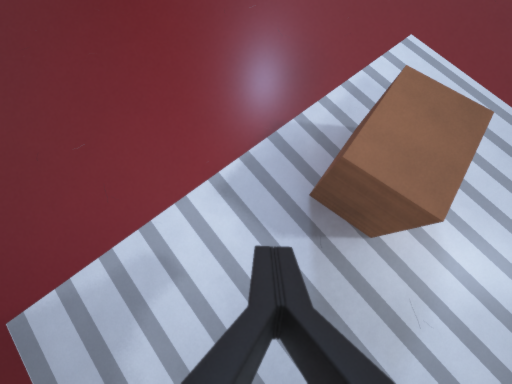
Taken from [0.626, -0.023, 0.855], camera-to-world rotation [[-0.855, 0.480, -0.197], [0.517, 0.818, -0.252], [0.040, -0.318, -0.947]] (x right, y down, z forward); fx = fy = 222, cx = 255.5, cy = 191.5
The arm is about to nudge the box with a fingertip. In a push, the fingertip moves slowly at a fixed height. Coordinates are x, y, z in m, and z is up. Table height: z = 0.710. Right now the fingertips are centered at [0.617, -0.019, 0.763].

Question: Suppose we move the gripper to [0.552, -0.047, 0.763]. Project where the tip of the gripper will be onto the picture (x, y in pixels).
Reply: [354, 139]

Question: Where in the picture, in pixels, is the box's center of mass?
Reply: [386, 160]

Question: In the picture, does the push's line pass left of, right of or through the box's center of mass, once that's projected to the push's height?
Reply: Left of it

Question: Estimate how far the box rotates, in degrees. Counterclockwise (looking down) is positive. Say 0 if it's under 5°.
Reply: -17

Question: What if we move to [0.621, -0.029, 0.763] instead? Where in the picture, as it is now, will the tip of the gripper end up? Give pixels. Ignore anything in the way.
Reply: [250, 245]

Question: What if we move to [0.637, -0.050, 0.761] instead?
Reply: [192, 222]
